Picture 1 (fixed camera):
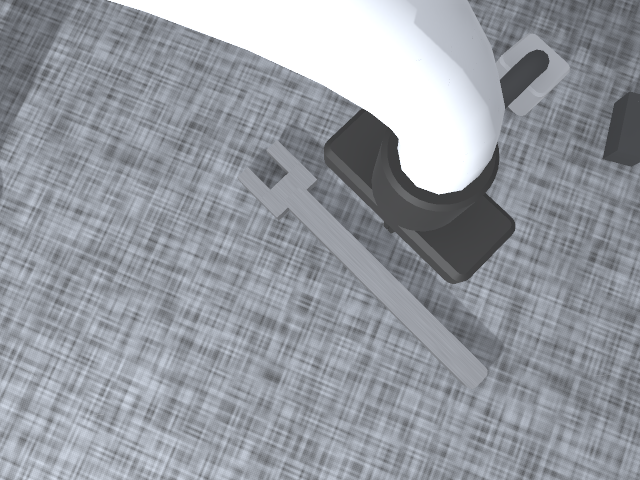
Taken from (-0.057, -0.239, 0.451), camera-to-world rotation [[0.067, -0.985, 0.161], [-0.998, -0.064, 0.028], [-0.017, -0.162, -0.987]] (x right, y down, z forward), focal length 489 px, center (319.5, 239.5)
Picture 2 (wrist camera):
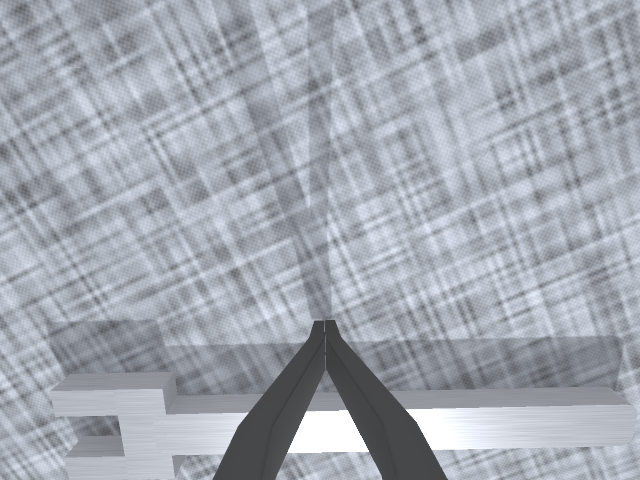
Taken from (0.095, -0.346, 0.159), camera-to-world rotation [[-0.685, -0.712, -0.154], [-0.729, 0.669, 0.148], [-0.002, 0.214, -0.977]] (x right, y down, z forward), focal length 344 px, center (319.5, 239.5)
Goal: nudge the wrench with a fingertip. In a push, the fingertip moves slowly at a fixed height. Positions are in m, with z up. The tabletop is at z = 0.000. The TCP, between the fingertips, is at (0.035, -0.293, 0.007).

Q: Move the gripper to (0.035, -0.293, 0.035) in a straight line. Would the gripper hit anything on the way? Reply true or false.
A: false
